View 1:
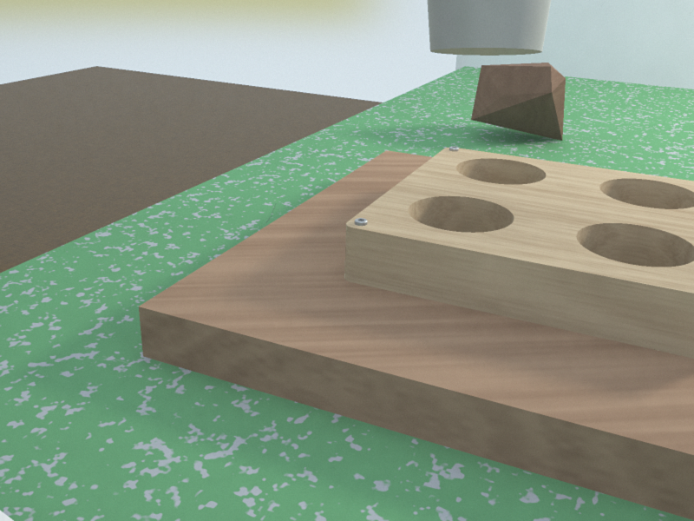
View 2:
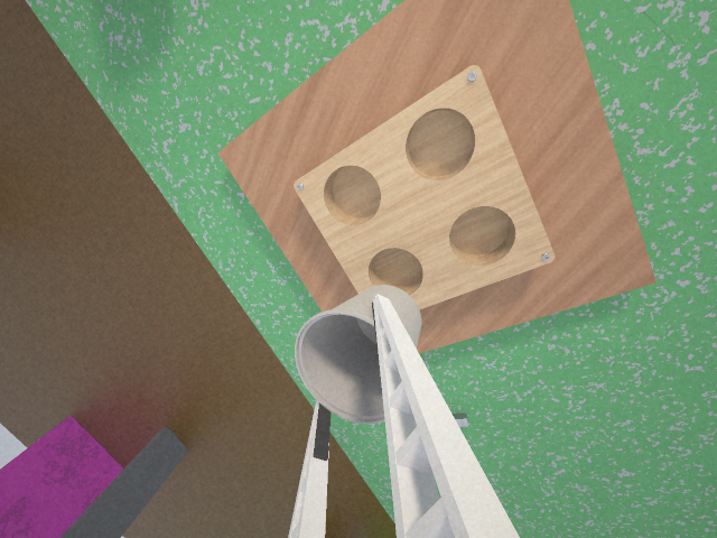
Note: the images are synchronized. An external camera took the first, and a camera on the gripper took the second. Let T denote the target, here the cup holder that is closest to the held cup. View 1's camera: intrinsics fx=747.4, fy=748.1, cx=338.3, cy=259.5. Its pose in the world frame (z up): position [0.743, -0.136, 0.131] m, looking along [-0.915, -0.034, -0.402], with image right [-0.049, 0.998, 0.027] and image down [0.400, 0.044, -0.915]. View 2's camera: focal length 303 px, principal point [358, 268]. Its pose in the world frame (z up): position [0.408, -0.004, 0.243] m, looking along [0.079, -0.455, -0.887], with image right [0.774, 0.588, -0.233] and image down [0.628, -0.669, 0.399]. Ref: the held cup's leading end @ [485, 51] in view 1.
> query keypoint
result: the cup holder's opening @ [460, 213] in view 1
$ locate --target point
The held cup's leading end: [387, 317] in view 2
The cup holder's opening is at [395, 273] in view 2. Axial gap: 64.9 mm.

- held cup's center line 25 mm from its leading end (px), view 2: [371, 337]
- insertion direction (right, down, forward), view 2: [0.23, -0.40, 0.89]
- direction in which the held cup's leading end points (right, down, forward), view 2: [0.40, -0.27, 0.88]
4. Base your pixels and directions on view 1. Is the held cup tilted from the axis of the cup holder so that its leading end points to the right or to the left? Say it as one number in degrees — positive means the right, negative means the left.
+2.7
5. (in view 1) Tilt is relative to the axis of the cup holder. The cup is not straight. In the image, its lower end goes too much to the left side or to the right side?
right
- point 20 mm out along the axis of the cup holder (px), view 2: [391, 285]
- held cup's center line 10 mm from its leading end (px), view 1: [486, 23]
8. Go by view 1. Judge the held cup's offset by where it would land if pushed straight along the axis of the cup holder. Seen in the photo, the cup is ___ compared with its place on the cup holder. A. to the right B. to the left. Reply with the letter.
A
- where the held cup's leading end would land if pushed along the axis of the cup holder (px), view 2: [399, 272]
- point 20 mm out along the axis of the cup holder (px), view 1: [465, 166]
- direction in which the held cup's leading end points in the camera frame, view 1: [-0.02, 0.98, 0.20]
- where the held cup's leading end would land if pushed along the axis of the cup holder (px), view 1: [468, 214]
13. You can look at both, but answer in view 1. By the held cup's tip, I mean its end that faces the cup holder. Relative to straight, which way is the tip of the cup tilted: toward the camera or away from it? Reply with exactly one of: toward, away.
toward
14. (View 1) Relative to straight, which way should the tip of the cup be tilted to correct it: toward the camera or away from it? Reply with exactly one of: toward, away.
away
